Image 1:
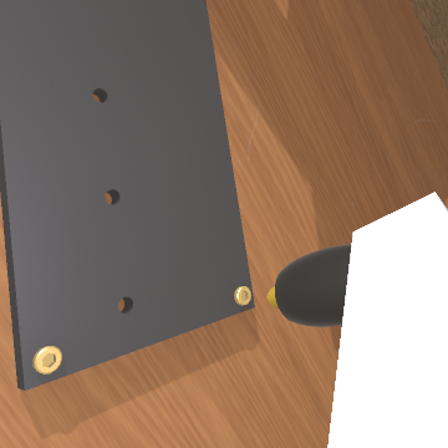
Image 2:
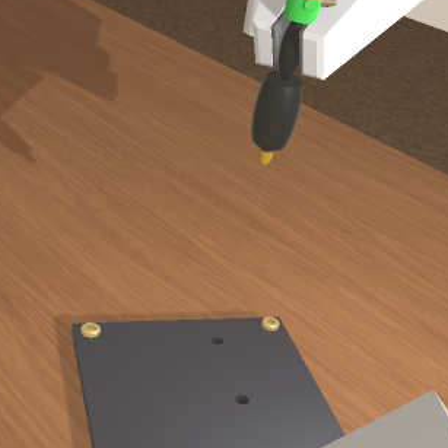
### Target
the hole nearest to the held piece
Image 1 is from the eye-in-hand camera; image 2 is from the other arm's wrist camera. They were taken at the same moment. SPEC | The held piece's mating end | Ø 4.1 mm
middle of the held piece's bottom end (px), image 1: (271, 298)
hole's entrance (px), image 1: (125, 305)
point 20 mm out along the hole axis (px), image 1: (162, 305)
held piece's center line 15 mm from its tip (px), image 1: (329, 286)
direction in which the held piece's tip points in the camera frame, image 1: [-0.67, 0.34, 0.66]
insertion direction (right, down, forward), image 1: [-0.71, 0.22, 0.67]
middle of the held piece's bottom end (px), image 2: (263, 162)
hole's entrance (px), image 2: (216, 340)
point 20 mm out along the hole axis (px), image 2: (225, 292)
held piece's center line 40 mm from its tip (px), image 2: (298, 21)
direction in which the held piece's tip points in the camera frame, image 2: [-0.20, 0.70, 0.69]
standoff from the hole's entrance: 66.4 mm
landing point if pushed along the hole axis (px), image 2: (229, 344)
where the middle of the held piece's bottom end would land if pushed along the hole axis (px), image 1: (111, 299)
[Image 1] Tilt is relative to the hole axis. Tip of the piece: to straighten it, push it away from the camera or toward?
Toward
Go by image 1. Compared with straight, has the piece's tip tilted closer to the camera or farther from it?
Farther from the camera.
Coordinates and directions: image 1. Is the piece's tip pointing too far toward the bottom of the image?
Yes
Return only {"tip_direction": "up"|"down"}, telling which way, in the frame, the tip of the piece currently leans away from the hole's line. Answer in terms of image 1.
{"tip_direction": "down"}
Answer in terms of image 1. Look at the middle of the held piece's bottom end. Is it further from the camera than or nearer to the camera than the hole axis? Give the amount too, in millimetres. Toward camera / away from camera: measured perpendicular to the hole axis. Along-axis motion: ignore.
nearer, 4.4 mm
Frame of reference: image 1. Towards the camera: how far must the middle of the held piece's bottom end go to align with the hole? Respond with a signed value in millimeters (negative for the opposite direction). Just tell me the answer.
-4.4
